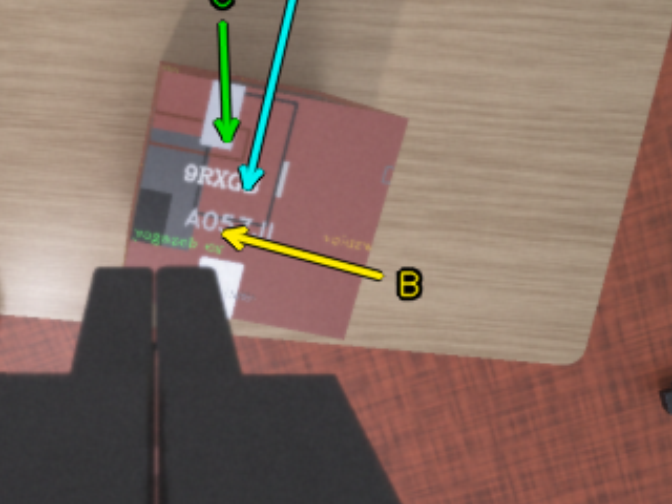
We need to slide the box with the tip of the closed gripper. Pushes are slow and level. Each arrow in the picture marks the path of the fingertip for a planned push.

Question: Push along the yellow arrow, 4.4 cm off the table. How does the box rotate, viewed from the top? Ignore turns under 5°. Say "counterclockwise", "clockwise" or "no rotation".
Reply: clockwise

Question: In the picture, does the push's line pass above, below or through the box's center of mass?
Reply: Below it

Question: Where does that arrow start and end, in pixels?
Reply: From (379, 276) to (226, 233)
